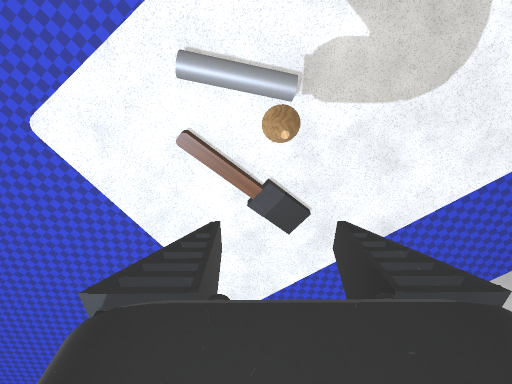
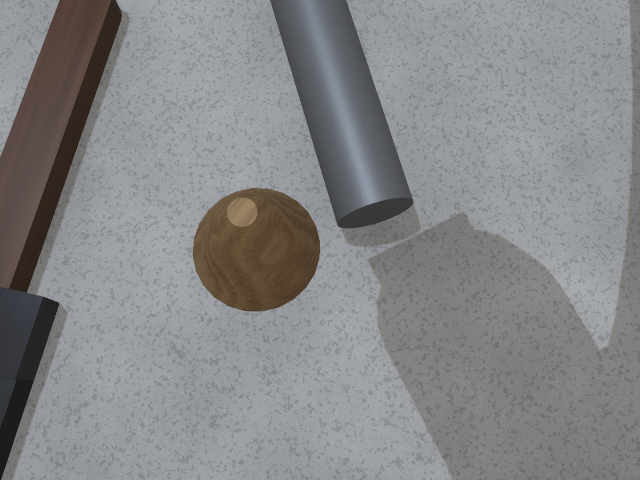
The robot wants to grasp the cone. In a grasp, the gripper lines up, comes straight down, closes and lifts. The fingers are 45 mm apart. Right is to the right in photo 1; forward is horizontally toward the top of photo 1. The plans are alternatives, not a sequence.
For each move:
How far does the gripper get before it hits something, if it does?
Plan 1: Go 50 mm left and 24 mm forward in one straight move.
All the way
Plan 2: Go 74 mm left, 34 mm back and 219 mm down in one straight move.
About 218 mm
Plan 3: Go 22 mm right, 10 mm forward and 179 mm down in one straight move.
All the way
